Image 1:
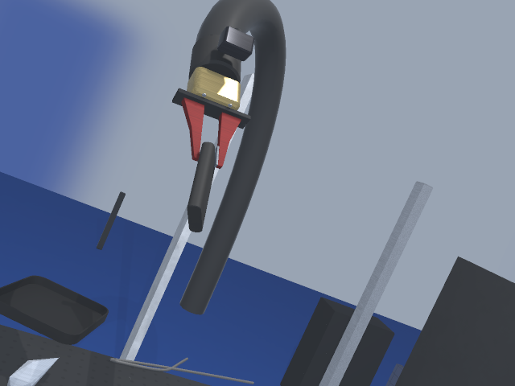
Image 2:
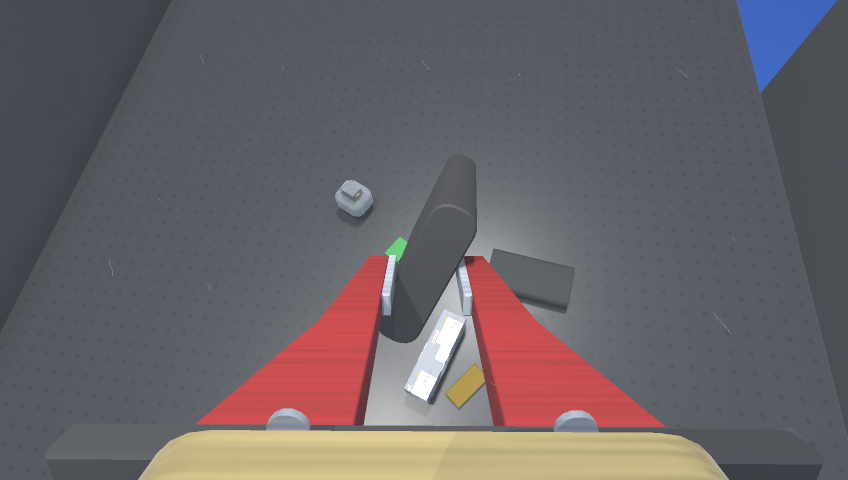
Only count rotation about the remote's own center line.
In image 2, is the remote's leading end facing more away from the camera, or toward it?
Away

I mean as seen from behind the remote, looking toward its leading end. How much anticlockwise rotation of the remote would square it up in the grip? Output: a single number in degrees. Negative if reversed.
26

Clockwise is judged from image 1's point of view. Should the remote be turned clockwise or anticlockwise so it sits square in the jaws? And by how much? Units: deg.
26° clockwise
